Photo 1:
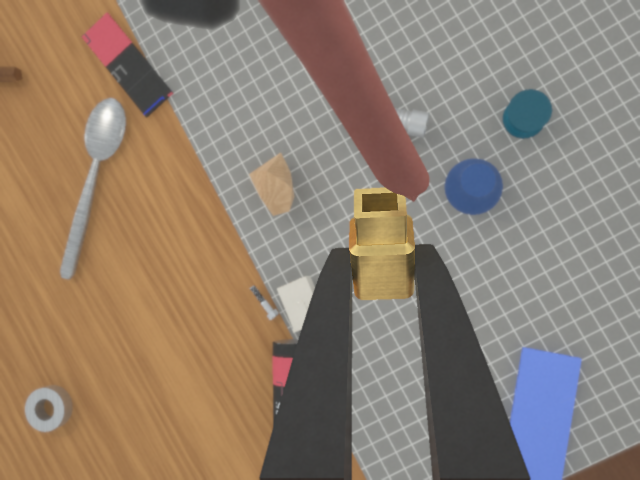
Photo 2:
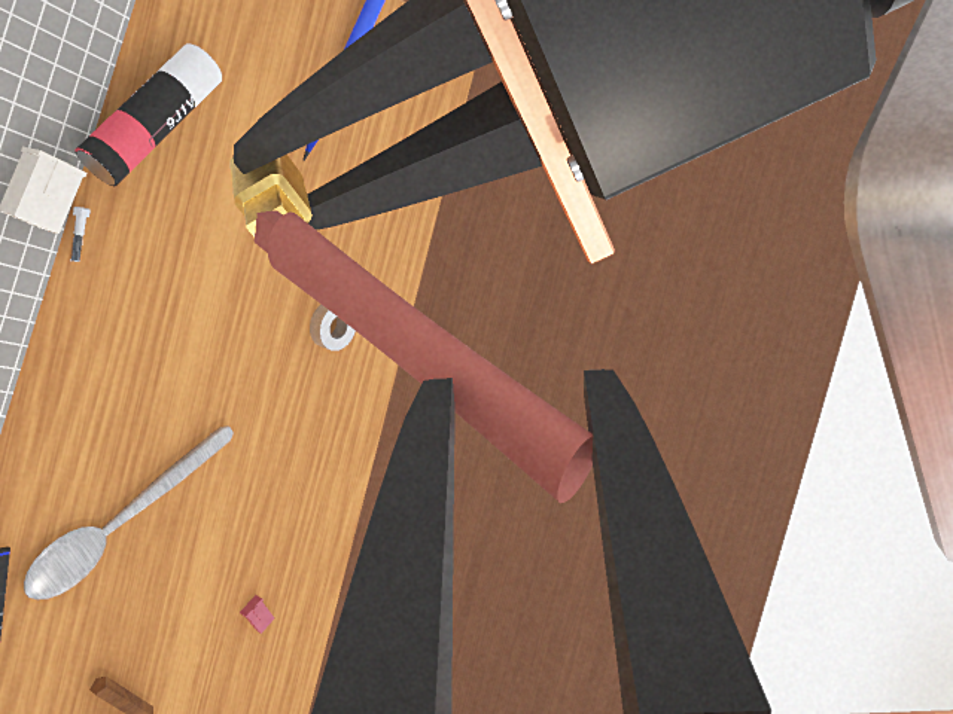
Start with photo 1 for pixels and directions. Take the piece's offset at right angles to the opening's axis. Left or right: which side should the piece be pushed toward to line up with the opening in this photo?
left

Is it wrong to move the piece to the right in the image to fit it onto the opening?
Yes

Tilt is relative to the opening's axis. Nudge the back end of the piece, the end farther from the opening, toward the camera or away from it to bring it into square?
Away from it

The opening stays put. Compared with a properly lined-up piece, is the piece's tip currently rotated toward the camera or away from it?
The tip is rotated 25° away from the camera.

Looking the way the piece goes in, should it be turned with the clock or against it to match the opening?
Against it

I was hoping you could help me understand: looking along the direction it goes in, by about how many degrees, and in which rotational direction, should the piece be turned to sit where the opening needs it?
43° counterclockwise

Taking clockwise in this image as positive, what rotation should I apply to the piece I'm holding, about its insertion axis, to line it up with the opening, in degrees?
-43°

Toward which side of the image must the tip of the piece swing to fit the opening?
Left

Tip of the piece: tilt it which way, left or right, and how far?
12° to the left

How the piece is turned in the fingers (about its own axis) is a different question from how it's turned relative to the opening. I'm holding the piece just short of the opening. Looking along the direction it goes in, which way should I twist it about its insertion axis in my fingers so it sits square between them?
Counterclockwise
